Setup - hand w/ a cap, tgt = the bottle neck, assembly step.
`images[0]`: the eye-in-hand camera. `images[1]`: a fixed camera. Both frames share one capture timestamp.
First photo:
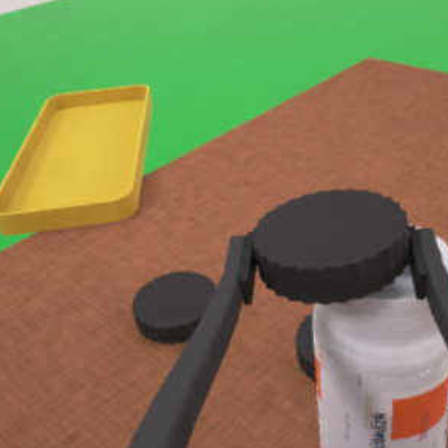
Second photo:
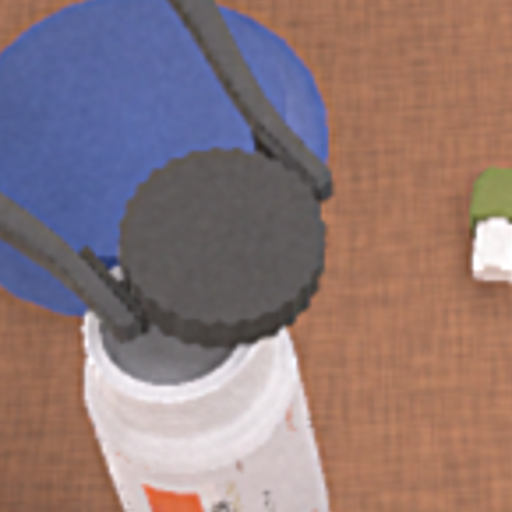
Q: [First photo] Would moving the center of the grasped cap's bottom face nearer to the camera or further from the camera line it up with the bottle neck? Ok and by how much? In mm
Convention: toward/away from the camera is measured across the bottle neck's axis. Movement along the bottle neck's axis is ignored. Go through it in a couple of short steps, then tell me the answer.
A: The first photo: lower end at (333, 257), bottle neck at (387, 257)
The second photo: lower end at (222, 260), bottle neck at (173, 320)
Let g be the gap along the axis, d the offset away from the first photo's camera, and s the offset to the right in the first photo
s ≈ -17.0 mm
In the first photo it looks -0.9 mm out along the axis: 0.79 g + 0.61 d + 0.03 s = -0.9
In the second photo it looks 10.0 mm out along the axis: 0.51 g - 0.82 d - 0.27 s = 10.0
Solving: g = 3.1 mm, d = -4.7 mm
=> further, 4.7 mm

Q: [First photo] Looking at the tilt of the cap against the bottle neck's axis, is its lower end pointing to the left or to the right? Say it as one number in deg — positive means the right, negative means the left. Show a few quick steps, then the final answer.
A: Lower end at (333, 257)
10 mm back along its center line: (329, 230)
If it were straight, that would be at (332, 231)
The difference has a component of 3.3 px to the left
At about 3.29 px/mm, that's 3.3 / 3.29 = 1.0 mm
Its upper end leans asin(1.0 / 10) = 6° that way, so its lower end points to the right
=> +6

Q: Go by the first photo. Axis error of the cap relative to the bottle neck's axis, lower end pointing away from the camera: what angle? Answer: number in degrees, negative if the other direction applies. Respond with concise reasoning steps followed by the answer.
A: If it were straight, the cap would be seen about 52° from end-on
It's seen about 57° from end-on
Its upper end leans 57 - 52 = 5° further from the camera, so its lower end points nearer to the camera
=> -5

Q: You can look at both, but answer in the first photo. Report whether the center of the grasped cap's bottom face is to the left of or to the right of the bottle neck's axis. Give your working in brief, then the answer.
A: Lower end at (333, 257), bottle neck at (387, 257)
Gap along the axis ≈ 3.2 mm
Pushed straight on, it lands at (333, 265)
Its miss has a component of 53.9 px to the left
Scale that way ≈ 3.16 px/mm
Offset = 53.9 / 3.16 = 17.1 mm
=> left
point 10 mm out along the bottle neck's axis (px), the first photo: (388, 231)
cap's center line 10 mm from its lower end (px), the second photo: (222, 238)
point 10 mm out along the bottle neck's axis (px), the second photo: (167, 298)
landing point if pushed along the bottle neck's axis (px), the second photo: (224, 267)
